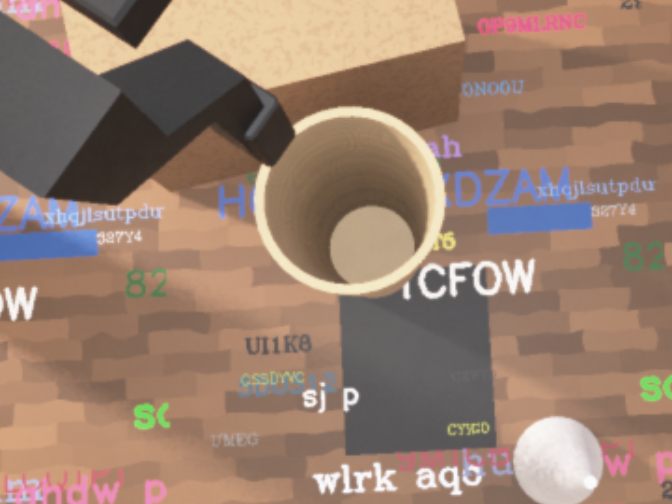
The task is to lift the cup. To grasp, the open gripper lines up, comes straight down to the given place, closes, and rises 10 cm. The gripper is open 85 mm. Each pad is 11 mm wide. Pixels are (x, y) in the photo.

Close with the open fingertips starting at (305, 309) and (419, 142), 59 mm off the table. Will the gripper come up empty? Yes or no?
No
